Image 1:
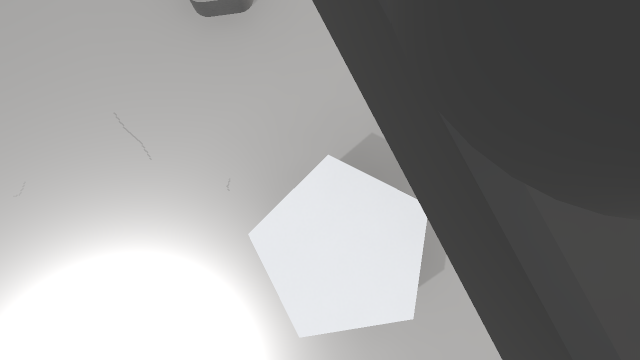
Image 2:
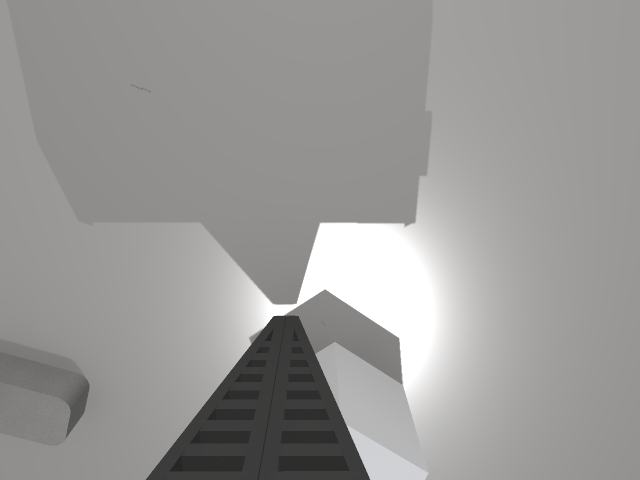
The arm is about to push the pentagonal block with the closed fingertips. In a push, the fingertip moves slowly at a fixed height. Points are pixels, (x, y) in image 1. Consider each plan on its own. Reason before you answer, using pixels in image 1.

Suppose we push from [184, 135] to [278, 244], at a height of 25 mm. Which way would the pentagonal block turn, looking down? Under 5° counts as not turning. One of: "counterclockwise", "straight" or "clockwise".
Center of mass: [341, 248]
Looking along the push, its line passes 14 mm right of the center of mass.
Pushing on the right turns it counterclockwise.
Answer: counterclockwise

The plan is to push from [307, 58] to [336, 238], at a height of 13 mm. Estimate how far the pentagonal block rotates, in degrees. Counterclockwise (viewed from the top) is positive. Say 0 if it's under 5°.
Center of mass: [341, 248]
Looking along the push, its line passes 1 mm right of the center of mass.
That leaves almost no lever to turn it.
Answer: 0

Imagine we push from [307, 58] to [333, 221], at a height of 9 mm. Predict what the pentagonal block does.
Center of mass: [341, 248]
Looking along the push, its line passes 1 mm right of the center of mass.
That leaves almost no lever to turn it.
Answer: It slides along with almost no turn.

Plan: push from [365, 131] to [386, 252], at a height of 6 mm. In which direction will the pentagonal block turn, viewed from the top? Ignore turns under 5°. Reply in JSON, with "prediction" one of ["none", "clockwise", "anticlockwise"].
Center of mass: [341, 248]
Looking along the push, its line passes 16 mm left of the center of mass.
Pushing on the left turns it clockwise.
Answer: {"prediction": "clockwise"}

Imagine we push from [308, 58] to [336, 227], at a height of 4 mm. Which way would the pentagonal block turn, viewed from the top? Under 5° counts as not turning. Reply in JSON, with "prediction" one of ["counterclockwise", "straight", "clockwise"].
Center of mass: [341, 248]
The line of the push goes through the center of mass.
That leaves almost no lever to turn it.
Answer: {"prediction": "straight"}
